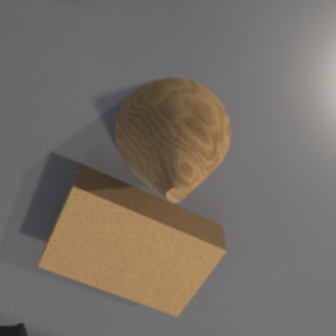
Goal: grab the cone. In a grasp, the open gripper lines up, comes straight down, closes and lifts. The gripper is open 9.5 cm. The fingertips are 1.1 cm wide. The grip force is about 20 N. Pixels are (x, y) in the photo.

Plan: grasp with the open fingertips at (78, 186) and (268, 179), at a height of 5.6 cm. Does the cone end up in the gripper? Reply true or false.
true
